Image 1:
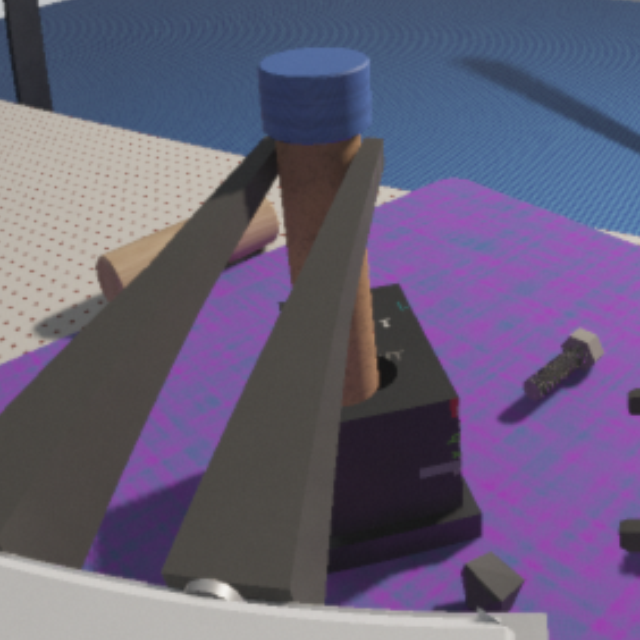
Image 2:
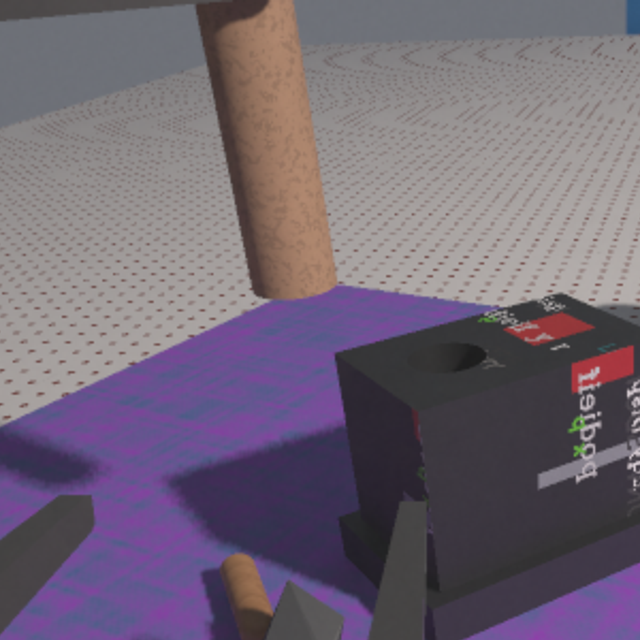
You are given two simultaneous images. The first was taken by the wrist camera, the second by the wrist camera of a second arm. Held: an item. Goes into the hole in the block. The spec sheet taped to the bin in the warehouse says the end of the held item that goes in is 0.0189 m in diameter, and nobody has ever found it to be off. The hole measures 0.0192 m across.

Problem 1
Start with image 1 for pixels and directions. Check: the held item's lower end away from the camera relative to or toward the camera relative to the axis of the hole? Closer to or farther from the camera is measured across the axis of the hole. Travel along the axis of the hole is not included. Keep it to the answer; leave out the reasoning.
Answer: toward

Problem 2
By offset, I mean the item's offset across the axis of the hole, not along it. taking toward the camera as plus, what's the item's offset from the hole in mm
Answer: +31.7 mm

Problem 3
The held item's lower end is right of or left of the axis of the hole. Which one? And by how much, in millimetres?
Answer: left, 7.2 mm

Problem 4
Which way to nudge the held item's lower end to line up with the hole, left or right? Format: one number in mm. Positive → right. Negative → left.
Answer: 7.2

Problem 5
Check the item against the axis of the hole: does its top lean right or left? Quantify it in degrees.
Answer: 0°

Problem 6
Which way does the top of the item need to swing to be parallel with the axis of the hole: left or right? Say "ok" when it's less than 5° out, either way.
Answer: ok

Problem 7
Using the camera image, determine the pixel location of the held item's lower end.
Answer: (342, 383)

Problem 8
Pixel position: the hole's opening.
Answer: (366, 372)

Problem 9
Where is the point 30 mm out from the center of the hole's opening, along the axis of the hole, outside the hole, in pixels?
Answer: (358, 290)

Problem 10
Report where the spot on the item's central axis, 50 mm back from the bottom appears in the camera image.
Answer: (323, 209)

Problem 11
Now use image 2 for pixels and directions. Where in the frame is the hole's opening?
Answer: (447, 357)

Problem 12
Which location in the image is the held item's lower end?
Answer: (295, 286)

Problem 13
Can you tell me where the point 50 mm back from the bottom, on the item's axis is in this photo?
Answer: (251, 44)

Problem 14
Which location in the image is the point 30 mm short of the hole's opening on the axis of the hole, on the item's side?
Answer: (434, 234)

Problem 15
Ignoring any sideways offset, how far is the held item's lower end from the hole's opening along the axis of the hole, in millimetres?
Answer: 21.6 mm

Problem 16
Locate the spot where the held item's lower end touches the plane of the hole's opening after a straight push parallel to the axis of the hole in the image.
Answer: (311, 374)

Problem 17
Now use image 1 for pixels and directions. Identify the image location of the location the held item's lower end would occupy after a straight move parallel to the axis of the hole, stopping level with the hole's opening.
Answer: (350, 444)
